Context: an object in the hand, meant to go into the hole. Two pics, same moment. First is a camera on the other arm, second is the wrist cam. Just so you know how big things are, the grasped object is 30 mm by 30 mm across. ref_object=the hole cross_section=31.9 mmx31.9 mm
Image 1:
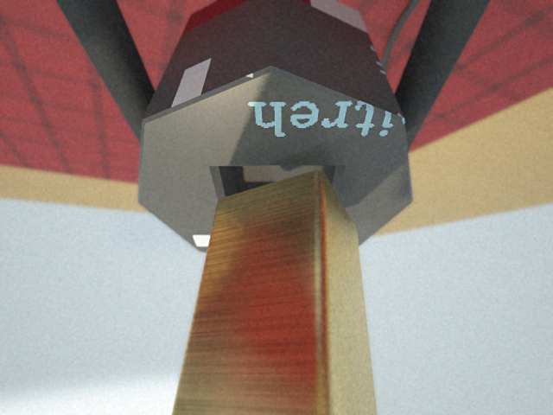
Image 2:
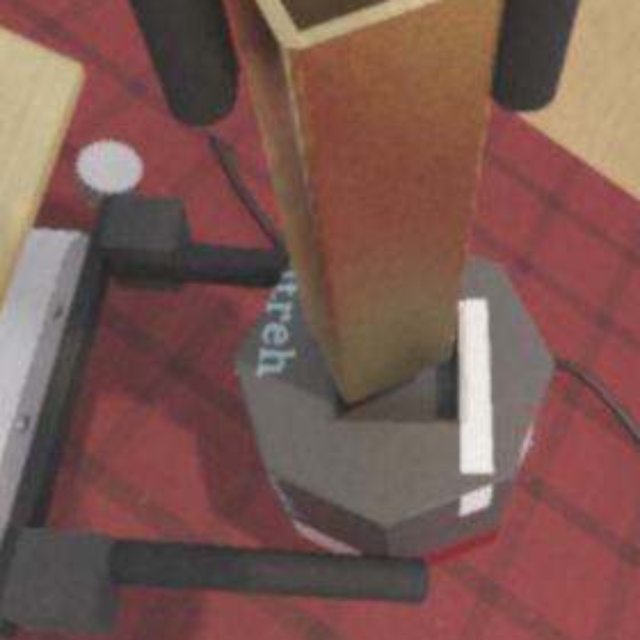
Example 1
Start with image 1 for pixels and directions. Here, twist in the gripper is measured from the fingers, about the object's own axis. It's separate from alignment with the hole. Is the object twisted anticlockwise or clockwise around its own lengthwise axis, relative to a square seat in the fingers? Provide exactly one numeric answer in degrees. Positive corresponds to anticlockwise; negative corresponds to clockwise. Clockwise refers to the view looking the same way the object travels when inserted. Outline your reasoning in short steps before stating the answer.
Across its tip, its midline runs from [244, 228] to [342, 204]
Square in the fingers, that would run from [237, 217] to [345, 217]
So it's rolled about 23° anticlockwise
Answer: +23

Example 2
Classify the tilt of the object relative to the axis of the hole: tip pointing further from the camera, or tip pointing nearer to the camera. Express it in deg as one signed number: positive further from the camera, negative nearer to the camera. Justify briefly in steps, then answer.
Tip at [290, 217]
30 mm back along its center line: [285, 331]
If it were straight, that would be at [293, 330]
The difference has a component of 1.5 px further from the camera
At about 1.35 px/mm, that's 1.5 / 1.35 = 1.1 mm
Its back end leans asin(1.1 / 30) = 2° that way, so its tip points nearer to the camera
Answer: -2

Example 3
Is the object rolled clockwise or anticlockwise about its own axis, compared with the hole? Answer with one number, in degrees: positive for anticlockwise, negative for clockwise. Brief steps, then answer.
Across its tip, its midline runs from [244, 228] to [342, 204]
Matched to the hole, that would run from [236, 215] to [344, 219]
So it's rolled about 27° anticlockwise
Answer: +27

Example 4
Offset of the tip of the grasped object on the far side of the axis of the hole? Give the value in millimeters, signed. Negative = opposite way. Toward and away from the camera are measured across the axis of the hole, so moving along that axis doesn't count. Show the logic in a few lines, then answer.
Image 1: tip at [290, 217], hole at [277, 207]
Image 2: tip at [375, 330], hole at [398, 356]
Let g be the gap along the axis, d the offset away from image 1's camera, and s the offset to the right in image 1
s ≈ 3.7 mm
In image 1 it looks 2.8 mm out along the axis: 0.79 g + 0.61 d - 0.02 s = 2.8
In image 2 it looks -5.2 mm across the axis (right is positive): 1.0 d + 0.09 s = -5.2
Solving: g = 7.9 mm, d = -5.5 mm
Answer: -5.5

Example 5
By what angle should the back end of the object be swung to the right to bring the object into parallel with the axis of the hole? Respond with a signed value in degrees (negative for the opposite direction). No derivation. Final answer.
+3

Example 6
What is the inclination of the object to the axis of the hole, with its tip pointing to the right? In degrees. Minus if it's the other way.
+3
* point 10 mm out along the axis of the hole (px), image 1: [277, 234]
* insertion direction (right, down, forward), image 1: [0.00, -0.79, 0.62]
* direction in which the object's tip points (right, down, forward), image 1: [0.06, -0.81, 0.59]
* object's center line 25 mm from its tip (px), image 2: [373, 284]
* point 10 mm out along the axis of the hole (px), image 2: [397, 339]
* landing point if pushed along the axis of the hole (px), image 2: [377, 344]
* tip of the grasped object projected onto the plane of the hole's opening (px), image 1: [289, 195]

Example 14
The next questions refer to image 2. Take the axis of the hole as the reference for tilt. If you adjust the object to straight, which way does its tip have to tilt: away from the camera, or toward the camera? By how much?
Toward the camera, 3 degrees

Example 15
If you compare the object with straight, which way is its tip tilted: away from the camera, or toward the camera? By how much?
Away from the camera, 3 degrees
